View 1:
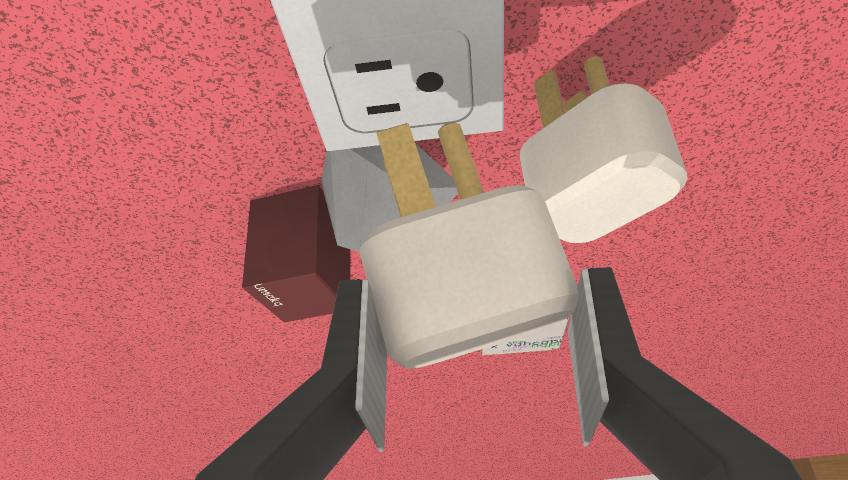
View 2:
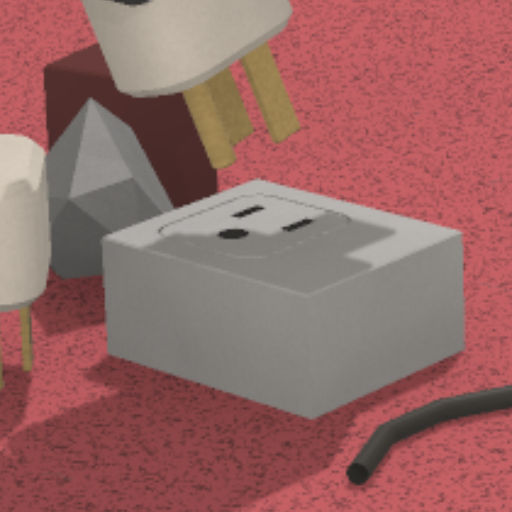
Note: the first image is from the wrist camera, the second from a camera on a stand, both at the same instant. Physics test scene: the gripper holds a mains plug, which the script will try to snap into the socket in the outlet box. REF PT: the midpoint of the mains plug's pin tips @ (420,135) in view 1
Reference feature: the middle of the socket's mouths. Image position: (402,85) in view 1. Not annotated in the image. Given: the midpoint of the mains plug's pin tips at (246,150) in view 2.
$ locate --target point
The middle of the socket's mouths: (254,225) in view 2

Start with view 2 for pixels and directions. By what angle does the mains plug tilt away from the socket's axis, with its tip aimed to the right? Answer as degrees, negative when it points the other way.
19

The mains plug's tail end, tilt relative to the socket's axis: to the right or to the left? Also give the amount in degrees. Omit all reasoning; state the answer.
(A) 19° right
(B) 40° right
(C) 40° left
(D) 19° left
D

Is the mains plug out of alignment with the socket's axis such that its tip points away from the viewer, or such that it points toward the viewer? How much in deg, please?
1° toward

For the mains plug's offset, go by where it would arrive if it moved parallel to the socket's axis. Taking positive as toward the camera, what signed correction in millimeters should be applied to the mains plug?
-3.4 mm
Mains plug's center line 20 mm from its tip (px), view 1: (450,227)
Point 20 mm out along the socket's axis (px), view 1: (406,159)
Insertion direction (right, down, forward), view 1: [-0.06, -0.85, 0.52]
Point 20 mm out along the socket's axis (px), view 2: (250,123)
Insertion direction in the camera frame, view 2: [0.05, 0.96, 0.28]
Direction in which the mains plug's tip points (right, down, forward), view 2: [0.37, 0.90, 0.23]
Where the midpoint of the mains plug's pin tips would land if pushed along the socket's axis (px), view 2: (249,231)
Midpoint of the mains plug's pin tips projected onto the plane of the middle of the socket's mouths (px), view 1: (415,78)

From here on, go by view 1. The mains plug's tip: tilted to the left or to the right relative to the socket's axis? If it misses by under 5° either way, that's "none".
Left

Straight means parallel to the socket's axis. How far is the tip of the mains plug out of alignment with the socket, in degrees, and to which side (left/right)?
13 degrees, left
